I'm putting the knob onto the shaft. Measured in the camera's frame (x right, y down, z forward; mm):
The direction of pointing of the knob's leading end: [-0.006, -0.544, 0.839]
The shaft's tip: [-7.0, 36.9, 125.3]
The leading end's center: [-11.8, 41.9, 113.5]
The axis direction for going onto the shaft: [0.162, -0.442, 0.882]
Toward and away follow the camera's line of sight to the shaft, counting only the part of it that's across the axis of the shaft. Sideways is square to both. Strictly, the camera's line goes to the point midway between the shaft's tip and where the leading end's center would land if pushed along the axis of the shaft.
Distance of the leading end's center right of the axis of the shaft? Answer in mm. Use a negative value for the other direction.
-2.8
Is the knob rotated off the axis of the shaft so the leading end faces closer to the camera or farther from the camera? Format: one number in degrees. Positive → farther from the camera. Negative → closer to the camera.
-4
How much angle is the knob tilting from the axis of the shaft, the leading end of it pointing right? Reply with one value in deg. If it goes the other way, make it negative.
-11
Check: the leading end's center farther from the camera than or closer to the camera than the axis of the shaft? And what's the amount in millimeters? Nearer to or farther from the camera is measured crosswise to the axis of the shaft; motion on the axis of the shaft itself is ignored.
closer, 0.1 mm
